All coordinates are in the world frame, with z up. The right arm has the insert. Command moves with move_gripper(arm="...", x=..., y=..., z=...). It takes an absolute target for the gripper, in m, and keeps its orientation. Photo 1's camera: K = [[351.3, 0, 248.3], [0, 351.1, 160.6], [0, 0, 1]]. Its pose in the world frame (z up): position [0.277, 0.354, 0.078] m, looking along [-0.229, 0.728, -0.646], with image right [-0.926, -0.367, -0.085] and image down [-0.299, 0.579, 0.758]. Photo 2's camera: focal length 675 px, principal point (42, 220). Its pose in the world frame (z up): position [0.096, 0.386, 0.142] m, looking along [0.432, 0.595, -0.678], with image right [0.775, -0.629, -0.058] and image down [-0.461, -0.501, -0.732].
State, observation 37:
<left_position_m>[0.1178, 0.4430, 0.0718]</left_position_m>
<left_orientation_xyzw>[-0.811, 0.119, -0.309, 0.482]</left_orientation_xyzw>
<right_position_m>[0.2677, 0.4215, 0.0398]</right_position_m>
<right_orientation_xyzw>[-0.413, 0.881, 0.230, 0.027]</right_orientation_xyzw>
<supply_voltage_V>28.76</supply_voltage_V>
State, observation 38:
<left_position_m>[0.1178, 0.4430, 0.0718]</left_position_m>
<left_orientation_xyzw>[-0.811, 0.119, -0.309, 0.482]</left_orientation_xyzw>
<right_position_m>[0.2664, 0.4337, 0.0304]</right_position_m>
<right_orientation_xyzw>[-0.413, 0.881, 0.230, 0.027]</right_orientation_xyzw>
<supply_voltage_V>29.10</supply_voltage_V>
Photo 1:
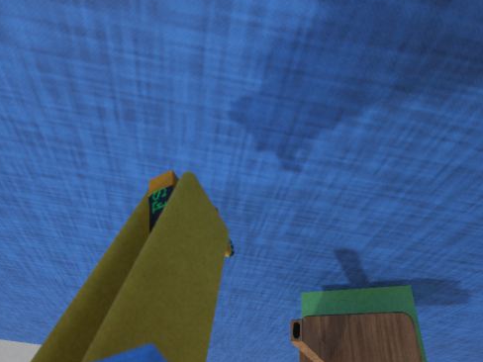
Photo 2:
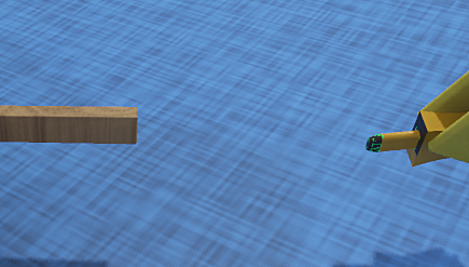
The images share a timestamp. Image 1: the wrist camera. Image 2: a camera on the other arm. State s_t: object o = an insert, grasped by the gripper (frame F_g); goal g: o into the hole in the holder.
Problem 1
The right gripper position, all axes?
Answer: [0.2664, 0.4337, 0.0304]
